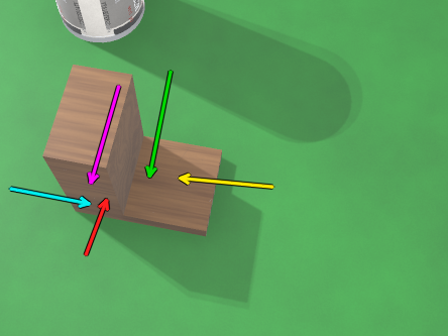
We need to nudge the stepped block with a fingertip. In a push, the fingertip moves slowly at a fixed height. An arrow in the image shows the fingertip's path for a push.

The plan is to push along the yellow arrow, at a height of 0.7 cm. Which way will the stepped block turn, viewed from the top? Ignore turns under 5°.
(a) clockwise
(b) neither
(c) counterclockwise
b
